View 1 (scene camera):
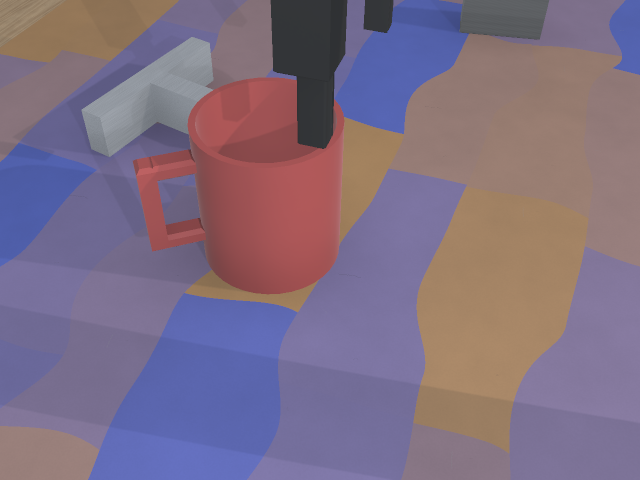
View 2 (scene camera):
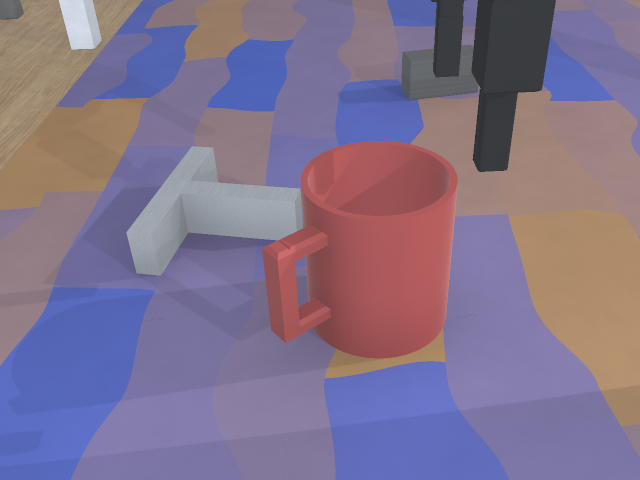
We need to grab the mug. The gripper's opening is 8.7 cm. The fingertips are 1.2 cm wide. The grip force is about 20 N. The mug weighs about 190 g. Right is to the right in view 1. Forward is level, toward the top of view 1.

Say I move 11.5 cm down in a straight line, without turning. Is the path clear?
No.
